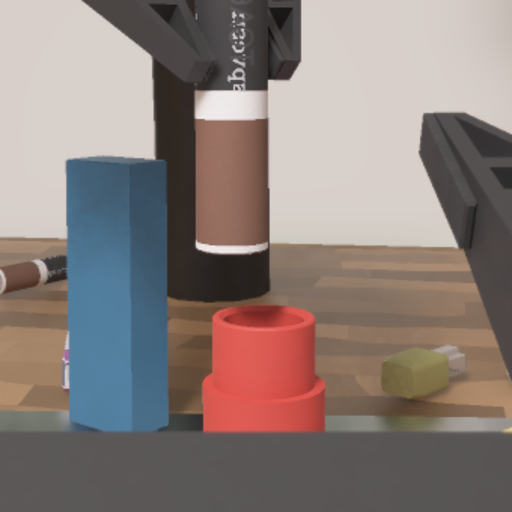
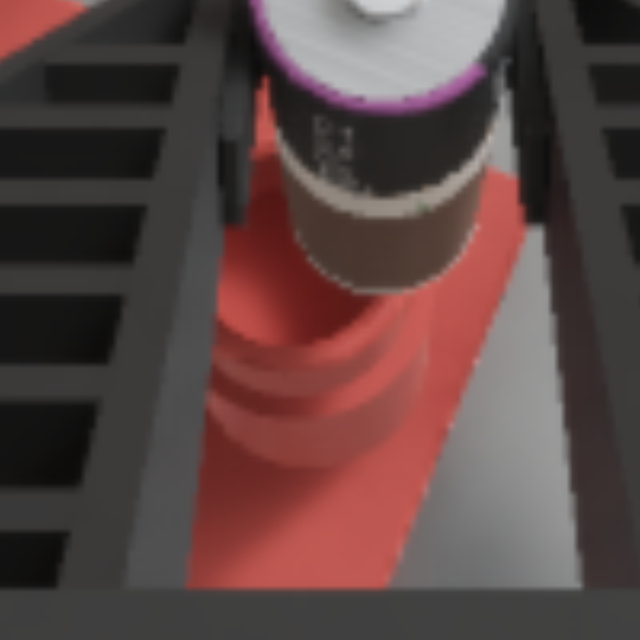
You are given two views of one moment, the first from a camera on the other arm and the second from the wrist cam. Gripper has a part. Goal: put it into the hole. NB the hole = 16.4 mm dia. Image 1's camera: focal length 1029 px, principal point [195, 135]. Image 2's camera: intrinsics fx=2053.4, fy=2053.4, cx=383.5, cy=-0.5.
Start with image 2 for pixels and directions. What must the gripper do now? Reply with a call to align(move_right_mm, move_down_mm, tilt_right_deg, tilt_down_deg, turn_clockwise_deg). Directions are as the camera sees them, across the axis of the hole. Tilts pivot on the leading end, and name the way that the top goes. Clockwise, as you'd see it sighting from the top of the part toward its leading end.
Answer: align(-7.7, 0.2, 0, 0, 0)
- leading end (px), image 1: [232, 248]
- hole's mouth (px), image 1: [263, 316]
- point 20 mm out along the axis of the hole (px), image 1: [263, 218]
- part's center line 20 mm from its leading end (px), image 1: [231, 147]
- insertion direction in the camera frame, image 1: [0.01, 1.00, 0.07]
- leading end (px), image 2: [383, 202]
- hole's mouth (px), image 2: [290, 245]
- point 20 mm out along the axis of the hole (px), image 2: [278, 187]
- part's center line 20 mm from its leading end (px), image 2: [383, 132]
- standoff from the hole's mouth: 14.6 mm
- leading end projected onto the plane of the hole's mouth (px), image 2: [383, 243]
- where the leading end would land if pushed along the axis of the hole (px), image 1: [232, 321]
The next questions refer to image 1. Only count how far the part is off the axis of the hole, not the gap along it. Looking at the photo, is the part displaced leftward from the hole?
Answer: Yes
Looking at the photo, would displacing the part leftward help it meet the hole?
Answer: No
